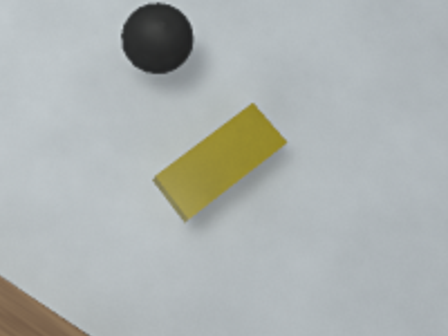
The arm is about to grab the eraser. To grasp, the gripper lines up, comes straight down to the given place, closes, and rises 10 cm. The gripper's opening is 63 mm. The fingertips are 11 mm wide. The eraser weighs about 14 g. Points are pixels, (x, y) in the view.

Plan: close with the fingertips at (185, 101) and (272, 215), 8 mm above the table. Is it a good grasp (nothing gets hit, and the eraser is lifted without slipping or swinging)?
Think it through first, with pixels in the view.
Way in: clear.
The fingers overlap it by 5 mm from their tips.
Width at the pads: 23 mm
Once gripped, the pads press on it head-on.
Weight: about 14 g
Center of mass: (219, 161), 4 mm horizontally from the middle of where it's gripped
The pads can hold that.
Answer: Yes.
